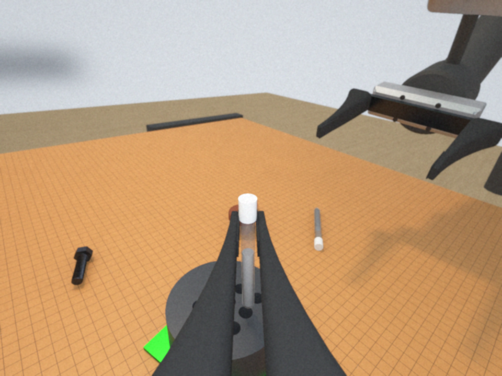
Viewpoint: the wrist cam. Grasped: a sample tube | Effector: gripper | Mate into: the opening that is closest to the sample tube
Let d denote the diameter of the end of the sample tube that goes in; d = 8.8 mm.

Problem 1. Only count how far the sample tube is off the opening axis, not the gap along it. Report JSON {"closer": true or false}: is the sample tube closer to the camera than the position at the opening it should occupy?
{"closer": true}

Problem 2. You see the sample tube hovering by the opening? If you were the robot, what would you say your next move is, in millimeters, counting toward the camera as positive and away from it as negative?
-1.5 mm

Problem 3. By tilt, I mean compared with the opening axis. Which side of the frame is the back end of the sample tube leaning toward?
Left

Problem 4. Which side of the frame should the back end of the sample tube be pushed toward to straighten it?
Right

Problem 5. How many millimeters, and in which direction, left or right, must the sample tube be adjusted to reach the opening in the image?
1.5 mm, left
